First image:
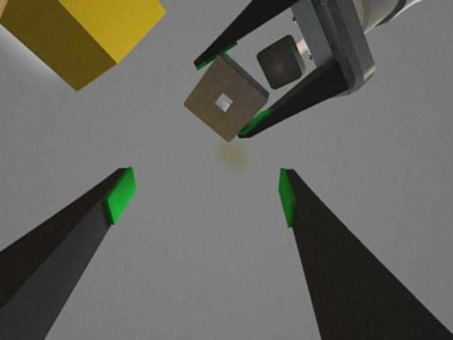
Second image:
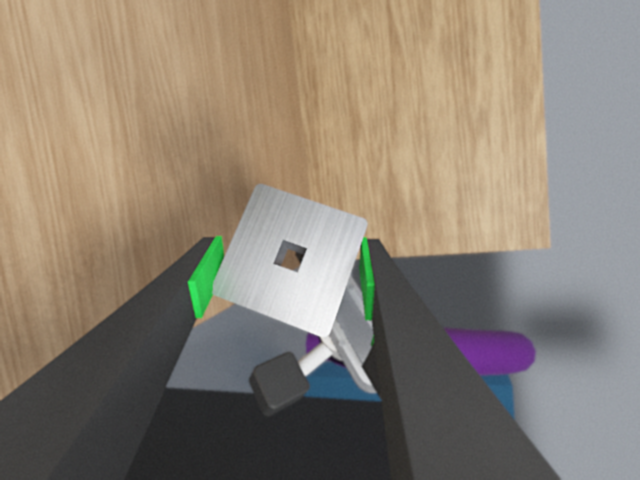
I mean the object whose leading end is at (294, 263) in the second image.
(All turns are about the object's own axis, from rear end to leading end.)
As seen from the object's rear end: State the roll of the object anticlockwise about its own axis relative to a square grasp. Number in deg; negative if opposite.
-19
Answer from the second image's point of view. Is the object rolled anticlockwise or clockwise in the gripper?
clockwise
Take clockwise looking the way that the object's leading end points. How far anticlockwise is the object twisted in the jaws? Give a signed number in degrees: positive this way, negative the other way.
-19
